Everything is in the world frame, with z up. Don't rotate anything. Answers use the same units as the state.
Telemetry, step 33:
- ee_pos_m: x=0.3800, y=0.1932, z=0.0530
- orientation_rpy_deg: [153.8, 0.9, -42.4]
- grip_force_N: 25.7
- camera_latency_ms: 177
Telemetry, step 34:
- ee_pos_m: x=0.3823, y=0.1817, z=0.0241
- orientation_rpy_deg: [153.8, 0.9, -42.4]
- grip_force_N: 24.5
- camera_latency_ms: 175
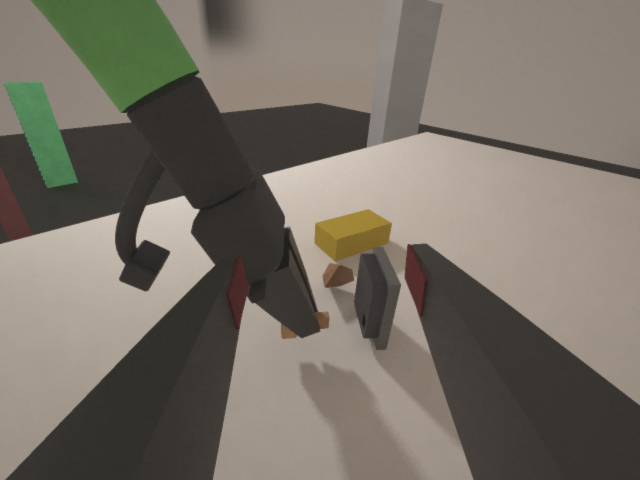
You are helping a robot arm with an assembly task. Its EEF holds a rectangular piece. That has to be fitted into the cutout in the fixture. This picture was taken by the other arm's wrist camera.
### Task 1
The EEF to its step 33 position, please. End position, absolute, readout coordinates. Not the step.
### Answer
x=0.3800, y=0.1932, z=0.0530
